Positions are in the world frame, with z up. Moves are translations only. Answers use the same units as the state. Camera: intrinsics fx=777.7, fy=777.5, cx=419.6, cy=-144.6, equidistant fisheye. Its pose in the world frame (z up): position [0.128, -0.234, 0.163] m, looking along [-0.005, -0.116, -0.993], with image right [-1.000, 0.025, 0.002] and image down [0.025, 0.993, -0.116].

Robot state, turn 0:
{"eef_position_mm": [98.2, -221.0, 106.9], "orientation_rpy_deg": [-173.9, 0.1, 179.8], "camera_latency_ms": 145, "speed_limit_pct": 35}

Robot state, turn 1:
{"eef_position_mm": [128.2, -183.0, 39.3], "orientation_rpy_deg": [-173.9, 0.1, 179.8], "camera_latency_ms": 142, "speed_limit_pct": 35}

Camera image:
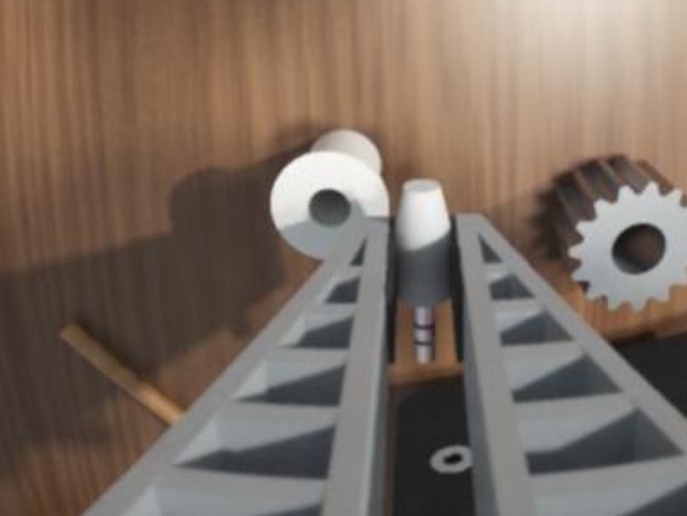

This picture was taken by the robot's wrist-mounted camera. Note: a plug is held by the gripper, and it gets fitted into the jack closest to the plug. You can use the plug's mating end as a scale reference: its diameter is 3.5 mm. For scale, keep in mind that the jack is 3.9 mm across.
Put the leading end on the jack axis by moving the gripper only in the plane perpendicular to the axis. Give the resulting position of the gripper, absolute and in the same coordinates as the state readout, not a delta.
[128.0, -183.0, 35.8]
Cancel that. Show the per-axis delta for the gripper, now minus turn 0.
[30.0, 38.0, -67.6]
